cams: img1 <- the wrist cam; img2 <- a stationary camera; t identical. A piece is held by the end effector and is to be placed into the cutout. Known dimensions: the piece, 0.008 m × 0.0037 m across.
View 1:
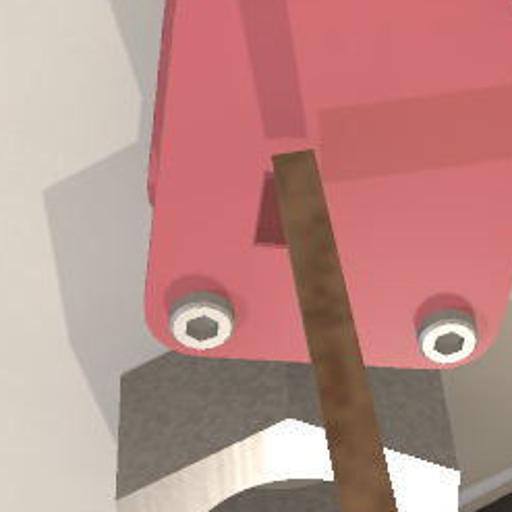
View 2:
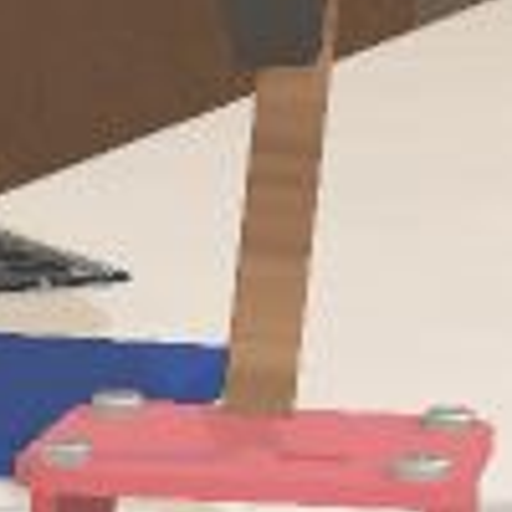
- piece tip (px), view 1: [297, 186]
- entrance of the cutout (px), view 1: [283, 211]
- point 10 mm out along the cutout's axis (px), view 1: [289, 280]
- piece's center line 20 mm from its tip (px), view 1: [333, 352]
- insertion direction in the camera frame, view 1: [-0.20, -0.66, 0.72]
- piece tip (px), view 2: [257, 414]
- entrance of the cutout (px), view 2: [311, 456]
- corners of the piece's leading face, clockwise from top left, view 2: [221, 409], [290, 415], [293, 420], [223, 414]
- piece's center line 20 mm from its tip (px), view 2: [275, 242]
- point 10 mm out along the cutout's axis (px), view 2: [312, 371]
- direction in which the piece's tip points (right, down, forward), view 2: [-0.11, 0.99, 0.04]
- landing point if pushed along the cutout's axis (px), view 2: [256, 453]
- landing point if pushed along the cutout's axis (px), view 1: [294, 155]
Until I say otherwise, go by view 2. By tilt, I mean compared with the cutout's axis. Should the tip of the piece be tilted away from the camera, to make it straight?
Yes
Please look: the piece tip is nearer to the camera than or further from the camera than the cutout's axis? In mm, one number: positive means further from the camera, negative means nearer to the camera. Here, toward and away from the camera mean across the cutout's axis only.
1.3
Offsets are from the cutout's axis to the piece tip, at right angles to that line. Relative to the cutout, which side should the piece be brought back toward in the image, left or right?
Right
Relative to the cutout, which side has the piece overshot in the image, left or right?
Left
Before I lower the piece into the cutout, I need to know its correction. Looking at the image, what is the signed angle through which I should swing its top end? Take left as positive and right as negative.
5.1°
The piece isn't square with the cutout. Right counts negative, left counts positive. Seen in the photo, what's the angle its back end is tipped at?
-5.1°
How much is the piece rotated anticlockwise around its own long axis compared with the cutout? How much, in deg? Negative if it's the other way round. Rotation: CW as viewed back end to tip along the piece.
15.1
